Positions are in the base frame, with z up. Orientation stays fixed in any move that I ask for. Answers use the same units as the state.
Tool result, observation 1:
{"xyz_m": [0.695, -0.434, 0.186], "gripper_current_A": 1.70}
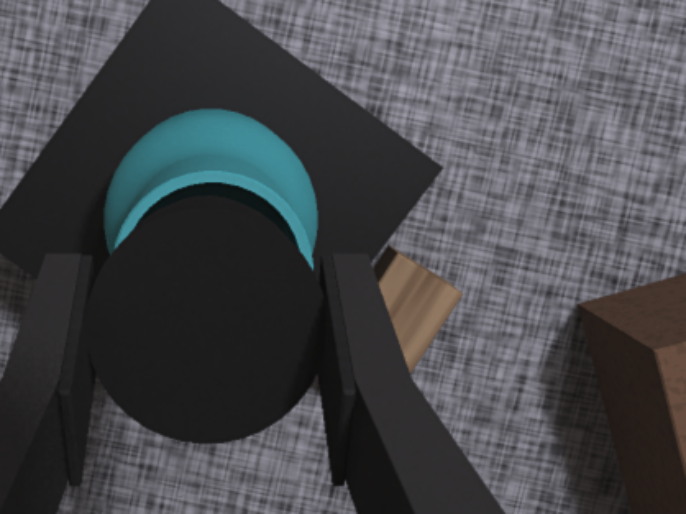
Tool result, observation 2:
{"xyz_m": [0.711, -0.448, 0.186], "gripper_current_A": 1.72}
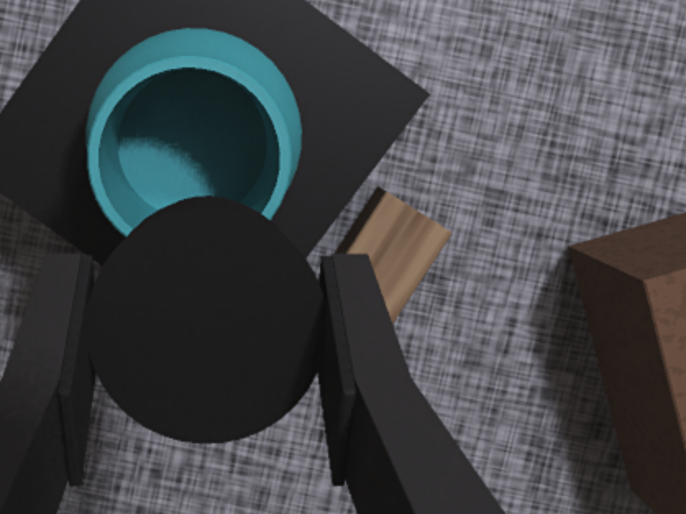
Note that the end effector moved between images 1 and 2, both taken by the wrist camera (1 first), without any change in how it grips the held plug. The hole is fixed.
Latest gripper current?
1.72 A
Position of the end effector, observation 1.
[0.695, -0.434, 0.186]
